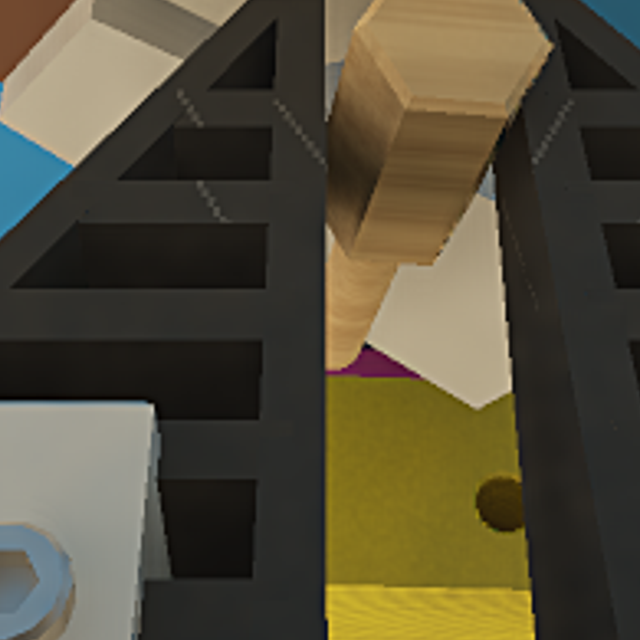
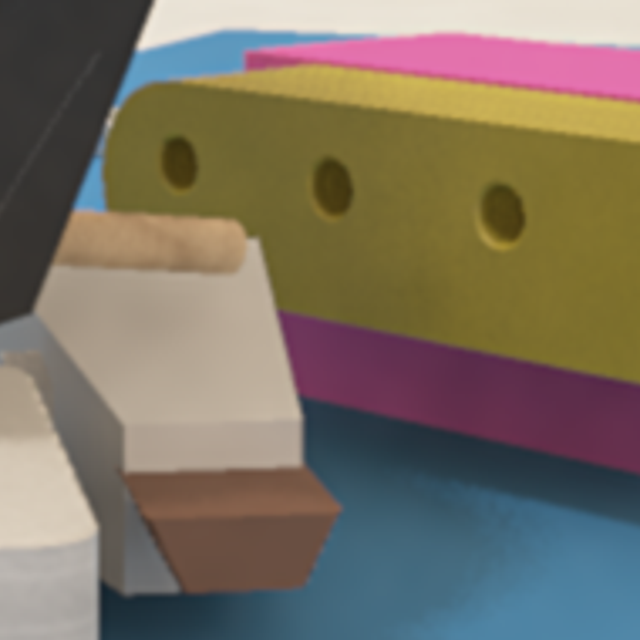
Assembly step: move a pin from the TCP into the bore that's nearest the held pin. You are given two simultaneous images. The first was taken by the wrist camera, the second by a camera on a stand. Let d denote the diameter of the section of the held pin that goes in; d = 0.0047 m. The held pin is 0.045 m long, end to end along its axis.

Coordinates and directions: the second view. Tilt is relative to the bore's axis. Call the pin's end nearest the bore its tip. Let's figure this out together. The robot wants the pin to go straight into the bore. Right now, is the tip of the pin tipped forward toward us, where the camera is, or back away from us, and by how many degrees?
Forward toward us, 2 degrees.
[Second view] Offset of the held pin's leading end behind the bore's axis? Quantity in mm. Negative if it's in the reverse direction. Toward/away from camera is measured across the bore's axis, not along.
3.2
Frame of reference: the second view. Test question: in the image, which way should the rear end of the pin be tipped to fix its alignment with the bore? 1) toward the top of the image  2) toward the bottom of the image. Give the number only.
2
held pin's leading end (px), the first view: [331, 340]
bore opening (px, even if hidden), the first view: [275, 495]
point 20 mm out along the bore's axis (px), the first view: [284, 398]
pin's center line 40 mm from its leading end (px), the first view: [436, 80]
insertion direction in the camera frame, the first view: [-0.06, 0.62, 0.78]
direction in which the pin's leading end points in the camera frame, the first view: [-0.14, 0.50, 0.86]
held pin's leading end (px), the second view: [229, 247]
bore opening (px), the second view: [499, 215]
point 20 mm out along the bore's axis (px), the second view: [341, 239]
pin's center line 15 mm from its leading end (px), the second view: [87, 239]
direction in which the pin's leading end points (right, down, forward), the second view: [0.80, 0.06, 0.60]
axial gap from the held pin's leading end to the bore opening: 30.1 mm
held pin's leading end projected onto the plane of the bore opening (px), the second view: [472, 211]
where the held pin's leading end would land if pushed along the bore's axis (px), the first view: [310, 496]
